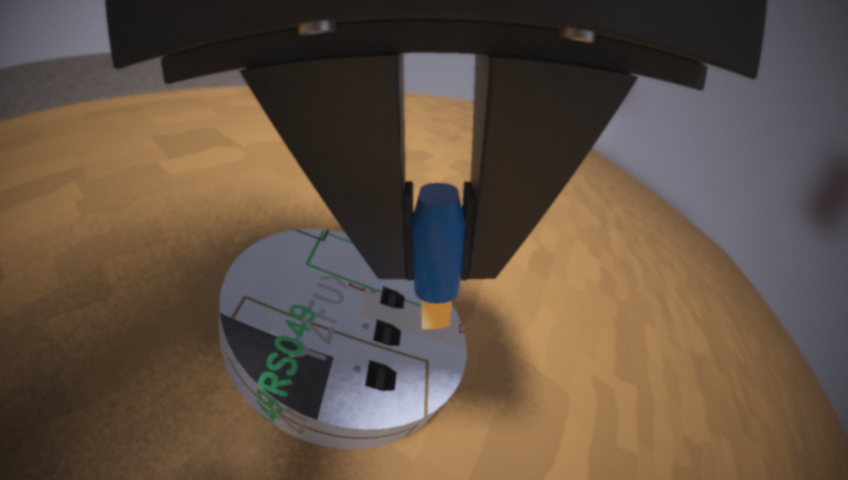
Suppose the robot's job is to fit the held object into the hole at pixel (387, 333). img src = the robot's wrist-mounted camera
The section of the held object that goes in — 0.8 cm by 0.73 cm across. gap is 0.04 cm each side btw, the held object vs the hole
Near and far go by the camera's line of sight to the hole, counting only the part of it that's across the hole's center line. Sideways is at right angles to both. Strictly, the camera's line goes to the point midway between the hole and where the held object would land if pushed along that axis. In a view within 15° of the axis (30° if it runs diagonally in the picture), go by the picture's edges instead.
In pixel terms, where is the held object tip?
(435, 318)
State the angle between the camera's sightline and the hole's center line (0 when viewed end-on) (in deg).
44°
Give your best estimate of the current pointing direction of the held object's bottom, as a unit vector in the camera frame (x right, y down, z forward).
[0.00, 0.82, 0.57]
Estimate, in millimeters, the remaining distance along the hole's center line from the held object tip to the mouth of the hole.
14 mm
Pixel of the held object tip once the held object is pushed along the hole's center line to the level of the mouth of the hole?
(414, 349)
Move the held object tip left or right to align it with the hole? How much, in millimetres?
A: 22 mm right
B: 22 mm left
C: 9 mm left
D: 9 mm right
C
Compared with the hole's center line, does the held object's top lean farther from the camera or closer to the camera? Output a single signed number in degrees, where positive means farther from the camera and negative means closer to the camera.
-10
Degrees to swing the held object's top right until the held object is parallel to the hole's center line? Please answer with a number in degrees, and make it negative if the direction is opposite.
21
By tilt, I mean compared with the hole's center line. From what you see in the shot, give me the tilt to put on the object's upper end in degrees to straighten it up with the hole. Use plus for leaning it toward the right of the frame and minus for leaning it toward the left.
21°
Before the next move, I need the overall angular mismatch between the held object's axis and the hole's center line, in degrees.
24°
